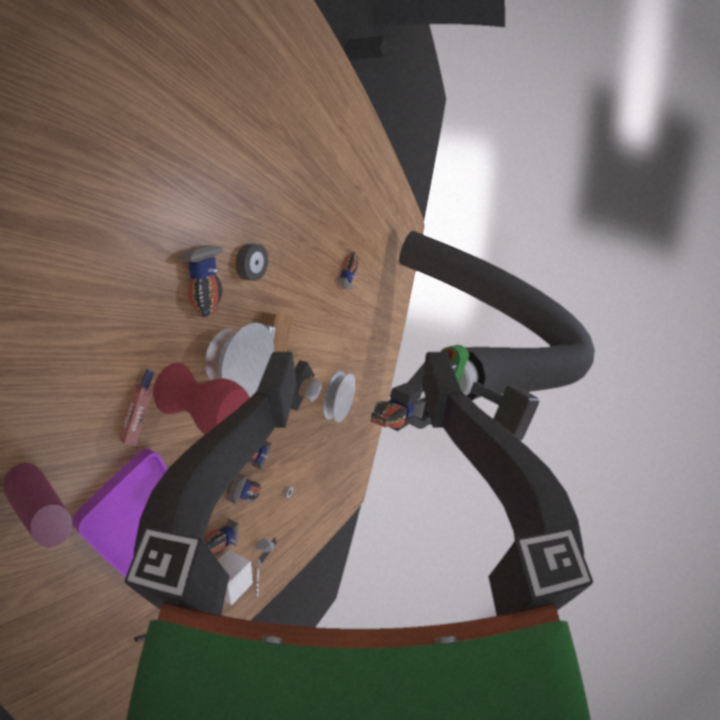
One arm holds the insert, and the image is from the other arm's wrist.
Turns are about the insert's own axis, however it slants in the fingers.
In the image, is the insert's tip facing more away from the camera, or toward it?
Toward
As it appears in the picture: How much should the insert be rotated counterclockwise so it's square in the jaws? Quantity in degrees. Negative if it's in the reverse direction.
-7
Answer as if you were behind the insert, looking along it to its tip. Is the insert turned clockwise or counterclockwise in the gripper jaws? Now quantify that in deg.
Clockwise, 7°
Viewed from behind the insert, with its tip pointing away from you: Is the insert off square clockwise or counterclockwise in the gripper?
Clockwise
